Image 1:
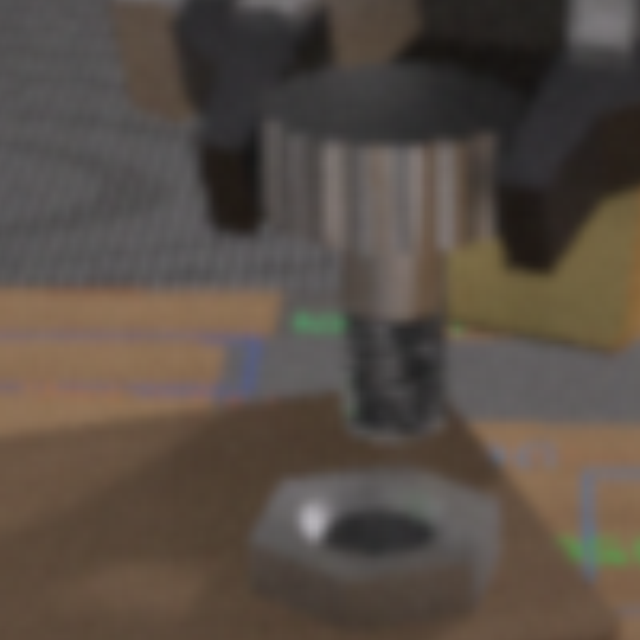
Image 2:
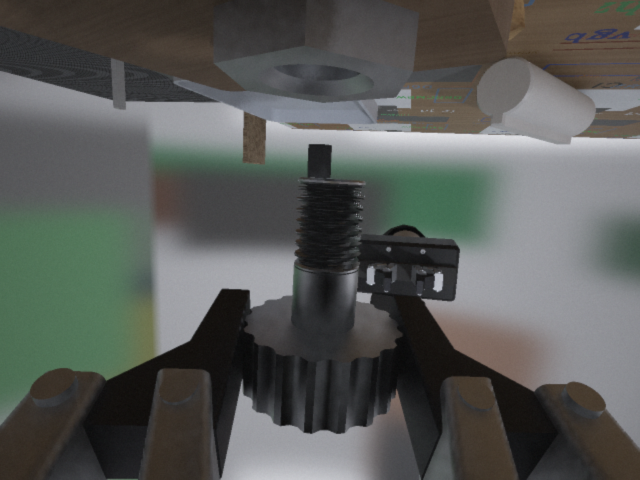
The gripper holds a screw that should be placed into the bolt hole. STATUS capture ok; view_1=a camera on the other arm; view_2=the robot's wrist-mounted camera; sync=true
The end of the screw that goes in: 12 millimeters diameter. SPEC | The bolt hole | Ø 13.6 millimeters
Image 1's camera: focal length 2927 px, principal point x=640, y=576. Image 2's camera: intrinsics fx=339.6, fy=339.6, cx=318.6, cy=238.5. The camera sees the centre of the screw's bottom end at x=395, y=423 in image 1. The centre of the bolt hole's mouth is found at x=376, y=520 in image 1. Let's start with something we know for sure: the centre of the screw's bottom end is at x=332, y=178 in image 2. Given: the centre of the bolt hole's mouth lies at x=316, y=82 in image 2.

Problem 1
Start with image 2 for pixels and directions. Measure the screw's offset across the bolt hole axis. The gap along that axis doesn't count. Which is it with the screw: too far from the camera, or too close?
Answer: Too far from the camera, 3.2 mm.

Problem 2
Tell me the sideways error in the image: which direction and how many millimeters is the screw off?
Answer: Right, 3.5 mm

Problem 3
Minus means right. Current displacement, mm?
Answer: -3.5 mm
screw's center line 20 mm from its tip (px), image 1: x=393, y=257
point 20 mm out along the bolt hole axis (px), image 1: x=373, y=362
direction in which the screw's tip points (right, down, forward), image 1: [-0.03, 0.89, 0.46]
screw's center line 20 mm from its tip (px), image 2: x=324, y=290
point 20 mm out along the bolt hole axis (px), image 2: x=309, y=212
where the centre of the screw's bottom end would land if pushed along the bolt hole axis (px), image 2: x=338, y=89
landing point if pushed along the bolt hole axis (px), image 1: x=397, y=536
